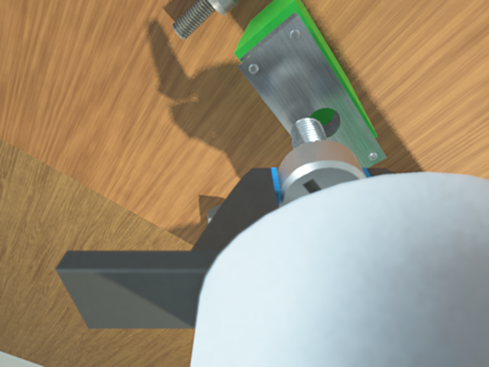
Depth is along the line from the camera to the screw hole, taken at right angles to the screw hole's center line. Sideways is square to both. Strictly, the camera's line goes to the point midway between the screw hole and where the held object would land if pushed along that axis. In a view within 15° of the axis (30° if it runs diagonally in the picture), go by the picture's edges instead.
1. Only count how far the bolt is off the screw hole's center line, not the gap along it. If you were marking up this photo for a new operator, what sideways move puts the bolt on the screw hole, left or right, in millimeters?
Right, 9.3 mm

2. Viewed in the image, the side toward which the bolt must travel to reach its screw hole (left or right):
Right
